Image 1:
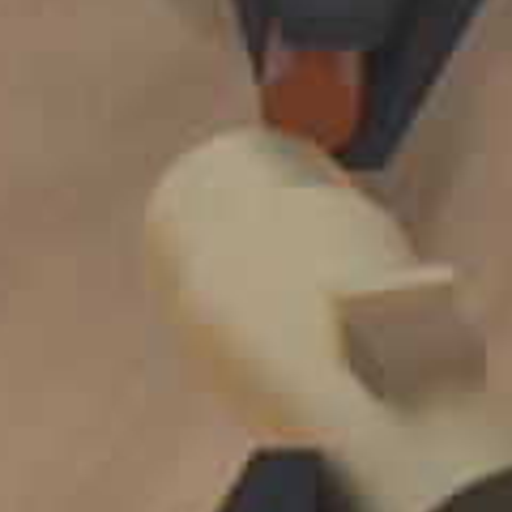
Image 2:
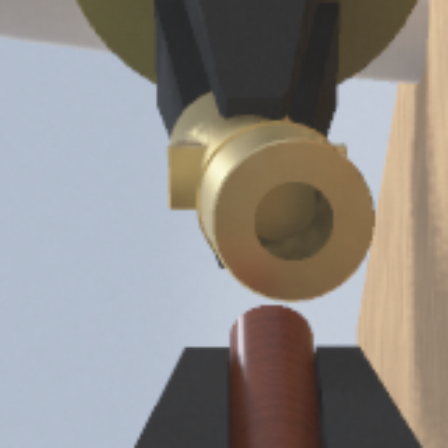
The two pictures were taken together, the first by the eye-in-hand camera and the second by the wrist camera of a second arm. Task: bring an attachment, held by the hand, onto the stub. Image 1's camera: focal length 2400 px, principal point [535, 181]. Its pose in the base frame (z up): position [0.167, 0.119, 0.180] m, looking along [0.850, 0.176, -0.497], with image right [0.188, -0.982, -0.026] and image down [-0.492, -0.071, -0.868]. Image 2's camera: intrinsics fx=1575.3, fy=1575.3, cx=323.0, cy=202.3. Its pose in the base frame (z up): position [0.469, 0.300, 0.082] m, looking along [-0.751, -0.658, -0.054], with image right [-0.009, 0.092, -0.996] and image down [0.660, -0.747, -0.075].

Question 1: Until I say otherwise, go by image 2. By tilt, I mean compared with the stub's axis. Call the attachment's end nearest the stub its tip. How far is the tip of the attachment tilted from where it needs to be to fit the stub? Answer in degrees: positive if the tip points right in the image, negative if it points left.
+7°
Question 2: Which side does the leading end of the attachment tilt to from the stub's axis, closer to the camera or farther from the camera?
Closer
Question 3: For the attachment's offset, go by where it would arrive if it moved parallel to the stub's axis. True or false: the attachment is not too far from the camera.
True
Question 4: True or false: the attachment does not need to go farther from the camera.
False
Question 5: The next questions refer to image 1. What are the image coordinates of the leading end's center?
[248, 235]
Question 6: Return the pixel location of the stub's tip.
[308, 111]
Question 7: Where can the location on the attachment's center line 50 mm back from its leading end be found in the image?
[447, 504]
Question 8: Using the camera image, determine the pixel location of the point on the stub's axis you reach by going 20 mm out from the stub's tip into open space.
[296, 214]
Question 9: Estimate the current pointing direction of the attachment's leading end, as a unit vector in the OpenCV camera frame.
[-0.37, -0.34, 0.86]
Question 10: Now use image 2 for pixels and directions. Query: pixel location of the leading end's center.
[294, 221]
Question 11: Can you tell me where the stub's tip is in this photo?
[271, 340]
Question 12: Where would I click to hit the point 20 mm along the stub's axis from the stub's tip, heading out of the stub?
[267, 245]
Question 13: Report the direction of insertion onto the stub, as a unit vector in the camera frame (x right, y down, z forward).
[0.05, 0.48, -0.88]
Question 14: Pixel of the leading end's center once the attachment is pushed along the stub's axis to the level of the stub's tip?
[300, 306]
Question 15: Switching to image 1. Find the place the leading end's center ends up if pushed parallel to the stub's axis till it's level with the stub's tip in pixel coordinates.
[263, 139]
